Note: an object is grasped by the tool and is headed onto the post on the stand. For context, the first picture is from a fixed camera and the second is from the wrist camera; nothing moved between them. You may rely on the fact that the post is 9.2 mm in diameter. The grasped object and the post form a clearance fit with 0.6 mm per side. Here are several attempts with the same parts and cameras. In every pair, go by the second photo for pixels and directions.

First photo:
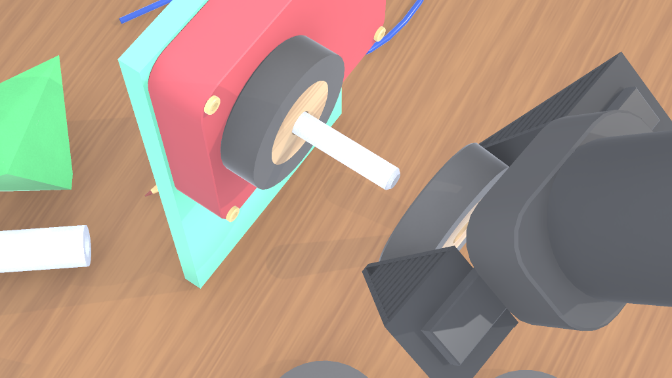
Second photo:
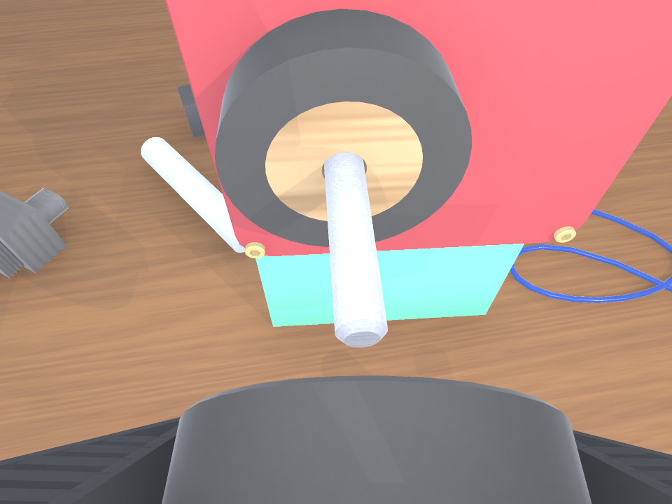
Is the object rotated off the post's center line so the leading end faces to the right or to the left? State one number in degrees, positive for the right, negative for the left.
5

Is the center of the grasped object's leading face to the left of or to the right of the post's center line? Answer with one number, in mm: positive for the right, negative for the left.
-0.4

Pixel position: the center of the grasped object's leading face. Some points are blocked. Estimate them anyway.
[369, 431]

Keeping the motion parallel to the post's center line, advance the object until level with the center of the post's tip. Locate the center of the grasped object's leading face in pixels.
[361, 349]

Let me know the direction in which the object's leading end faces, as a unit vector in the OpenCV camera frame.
[0.02, -0.83, 0.55]

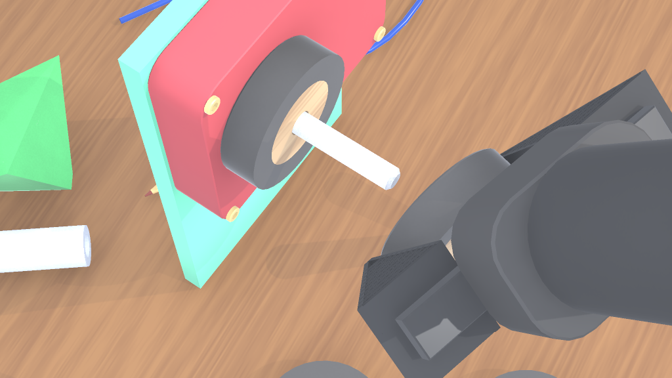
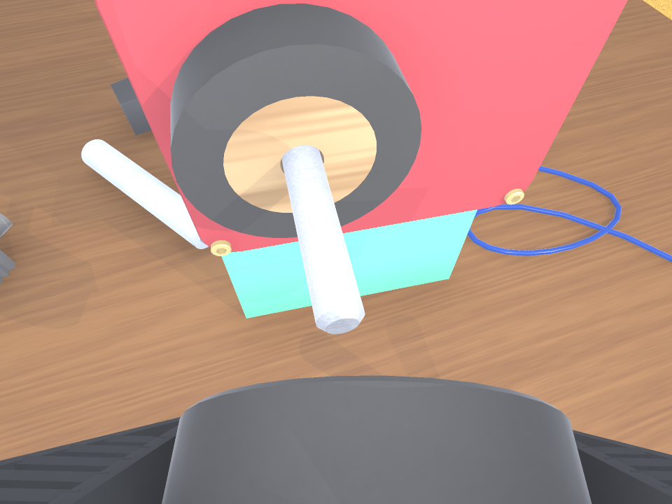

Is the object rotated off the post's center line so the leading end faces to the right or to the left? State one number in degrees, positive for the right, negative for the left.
14

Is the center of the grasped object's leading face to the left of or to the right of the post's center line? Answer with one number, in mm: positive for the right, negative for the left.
0.2

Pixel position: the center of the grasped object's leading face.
[369, 431]

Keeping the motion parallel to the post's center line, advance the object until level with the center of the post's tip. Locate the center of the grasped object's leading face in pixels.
[343, 327]

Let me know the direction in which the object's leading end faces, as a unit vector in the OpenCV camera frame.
[0.02, -0.83, 0.55]

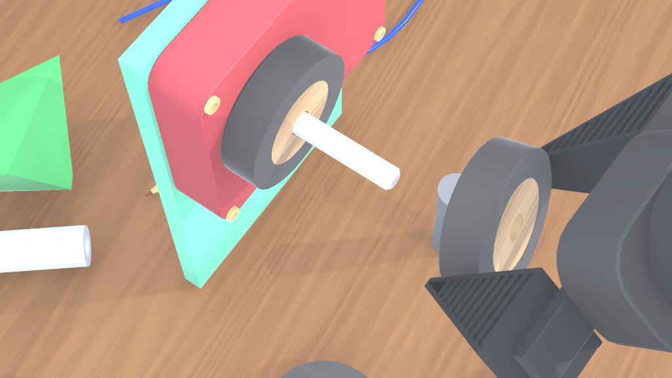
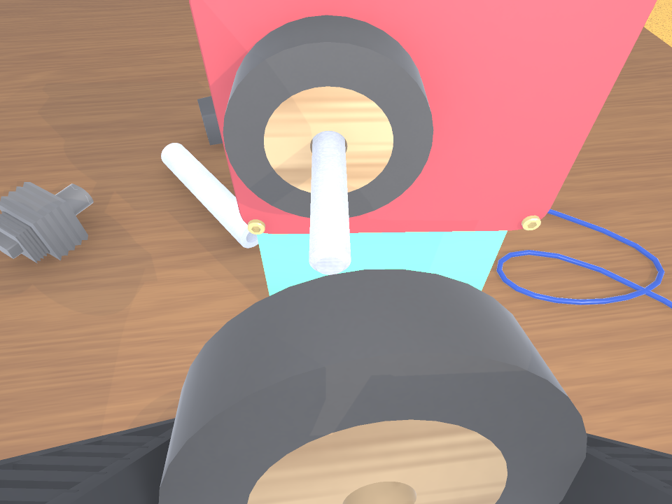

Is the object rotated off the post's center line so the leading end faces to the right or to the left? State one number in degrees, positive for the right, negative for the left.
-6

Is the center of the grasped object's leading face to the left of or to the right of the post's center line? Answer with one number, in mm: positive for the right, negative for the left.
5.0

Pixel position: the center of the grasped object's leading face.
[361, 407]

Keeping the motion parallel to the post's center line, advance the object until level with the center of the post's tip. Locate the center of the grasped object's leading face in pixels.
[353, 261]

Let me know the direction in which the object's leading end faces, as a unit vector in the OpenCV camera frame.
[-0.11, -0.54, 0.83]
